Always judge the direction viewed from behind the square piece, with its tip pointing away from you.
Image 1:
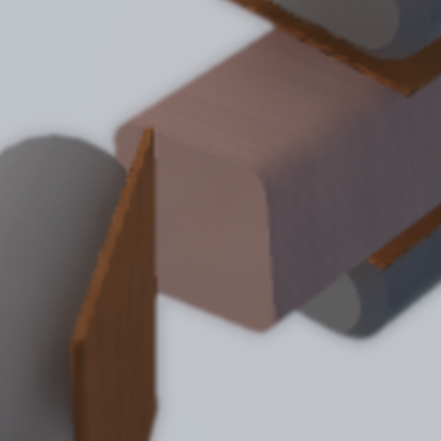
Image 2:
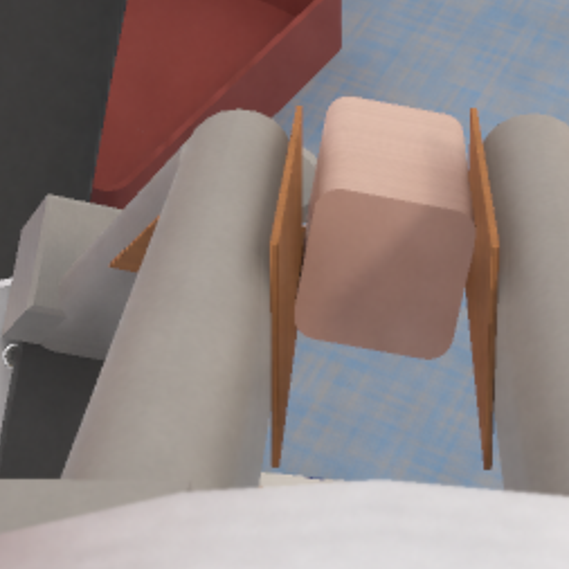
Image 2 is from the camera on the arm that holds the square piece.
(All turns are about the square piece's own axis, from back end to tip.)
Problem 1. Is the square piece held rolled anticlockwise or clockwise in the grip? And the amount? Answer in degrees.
Clockwise, 10.4°

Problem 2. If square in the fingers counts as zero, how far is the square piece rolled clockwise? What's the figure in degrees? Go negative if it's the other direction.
10.4
